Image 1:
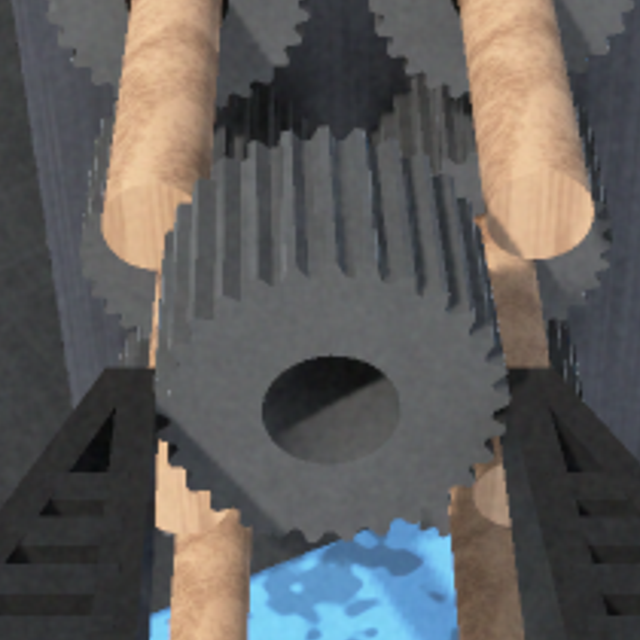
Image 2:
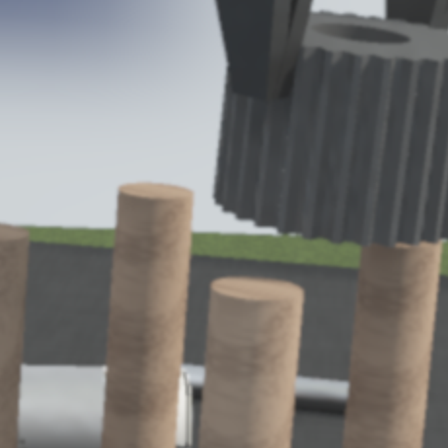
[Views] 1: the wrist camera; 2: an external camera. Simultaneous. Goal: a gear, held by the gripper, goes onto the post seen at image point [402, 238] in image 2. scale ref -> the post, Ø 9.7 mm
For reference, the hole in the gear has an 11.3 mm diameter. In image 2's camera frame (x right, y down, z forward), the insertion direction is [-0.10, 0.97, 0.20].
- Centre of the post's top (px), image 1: (154, 227)
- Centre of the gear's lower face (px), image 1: (322, 267)
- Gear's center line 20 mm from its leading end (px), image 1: (330, 407)
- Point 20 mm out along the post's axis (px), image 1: (140, 368)
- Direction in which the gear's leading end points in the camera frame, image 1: [0.00, -0.63, 0.78]
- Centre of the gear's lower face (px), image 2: (339, 211)
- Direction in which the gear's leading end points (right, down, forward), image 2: [-0.13, 0.96, 0.25]
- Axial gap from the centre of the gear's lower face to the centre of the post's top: 5.3 mm
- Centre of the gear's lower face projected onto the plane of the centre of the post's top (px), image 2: (335, 256)
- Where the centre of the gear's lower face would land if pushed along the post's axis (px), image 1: (322, 232)

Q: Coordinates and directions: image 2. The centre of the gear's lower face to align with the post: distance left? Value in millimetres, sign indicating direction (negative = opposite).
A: -7.6

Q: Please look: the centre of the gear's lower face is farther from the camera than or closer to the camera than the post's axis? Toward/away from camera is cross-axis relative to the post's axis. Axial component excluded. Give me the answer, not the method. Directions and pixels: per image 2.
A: Closer

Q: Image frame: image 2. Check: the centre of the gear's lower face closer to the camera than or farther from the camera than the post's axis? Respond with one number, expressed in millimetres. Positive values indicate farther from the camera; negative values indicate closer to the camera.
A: -13.4

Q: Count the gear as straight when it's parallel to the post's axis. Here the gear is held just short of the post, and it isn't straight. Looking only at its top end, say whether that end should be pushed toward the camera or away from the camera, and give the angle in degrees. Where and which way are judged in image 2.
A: Away from the camera, 3°

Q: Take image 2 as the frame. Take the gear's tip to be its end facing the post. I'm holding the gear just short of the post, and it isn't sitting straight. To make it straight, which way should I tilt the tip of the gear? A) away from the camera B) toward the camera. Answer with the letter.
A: B

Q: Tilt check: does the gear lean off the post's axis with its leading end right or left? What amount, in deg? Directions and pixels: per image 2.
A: Left, 2 degrees

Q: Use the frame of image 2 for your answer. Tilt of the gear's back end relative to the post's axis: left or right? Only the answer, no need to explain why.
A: Right

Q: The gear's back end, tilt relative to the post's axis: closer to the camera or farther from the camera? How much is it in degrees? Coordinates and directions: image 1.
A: Closer, 3 degrees

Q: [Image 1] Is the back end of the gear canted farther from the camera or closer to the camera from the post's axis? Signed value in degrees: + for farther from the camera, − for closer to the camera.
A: -3
